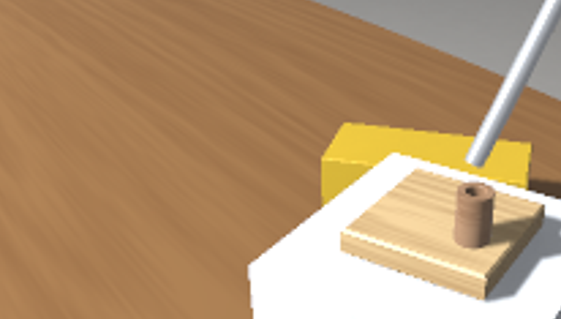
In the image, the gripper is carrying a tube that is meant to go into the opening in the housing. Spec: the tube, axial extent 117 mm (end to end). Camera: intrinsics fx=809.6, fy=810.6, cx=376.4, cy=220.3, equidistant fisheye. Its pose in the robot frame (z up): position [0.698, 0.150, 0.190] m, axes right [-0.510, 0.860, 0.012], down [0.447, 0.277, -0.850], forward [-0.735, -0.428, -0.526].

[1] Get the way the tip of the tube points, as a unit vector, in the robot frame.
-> [0.36, -0.26, -0.89]

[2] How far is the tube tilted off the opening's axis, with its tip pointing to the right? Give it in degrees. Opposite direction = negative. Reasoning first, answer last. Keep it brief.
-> Tip at (473, 163)
50 mm back along its center line: (550, 13)
If it were straight, that would be at (485, 1)
The difference has a component of 67.5 px to the right
At about 3.54 px/mm, that's 67.5 / 3.54 = 19.1 mm
Its back end leans asin(19.1 / 50) = 22° that way, so its tip points to the left
Answer: -22

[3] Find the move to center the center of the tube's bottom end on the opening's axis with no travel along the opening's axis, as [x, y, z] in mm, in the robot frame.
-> [-0.1, 1.5, 0.0]

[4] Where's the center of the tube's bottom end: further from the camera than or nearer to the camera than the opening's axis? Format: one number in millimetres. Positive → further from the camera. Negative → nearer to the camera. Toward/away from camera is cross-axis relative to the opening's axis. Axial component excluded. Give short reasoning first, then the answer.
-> Tip at (473, 163), opening at (476, 190)
Gap along the axis ≈ 9.2 mm
Pushed straight in, it lands at (471, 189)
Its miss has a component of 0.8 px further from the camera
Scale that way ≈ 1.6 px/mm
Offset = 0.8 / 1.6 = 0.5 mm
Answer: 0.5

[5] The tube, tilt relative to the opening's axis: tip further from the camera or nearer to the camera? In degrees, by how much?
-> Nearer, 15 degrees
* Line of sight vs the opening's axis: 61 degrees
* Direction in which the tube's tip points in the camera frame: [-0.42, 0.85, 0.31]
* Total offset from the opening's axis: 1.5 mm
